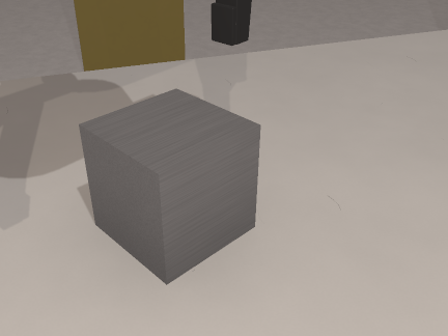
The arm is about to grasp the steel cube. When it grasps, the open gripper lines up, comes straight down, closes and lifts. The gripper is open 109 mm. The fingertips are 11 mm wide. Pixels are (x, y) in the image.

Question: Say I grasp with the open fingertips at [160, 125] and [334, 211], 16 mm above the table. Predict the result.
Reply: The fingers miss it, and close on air.
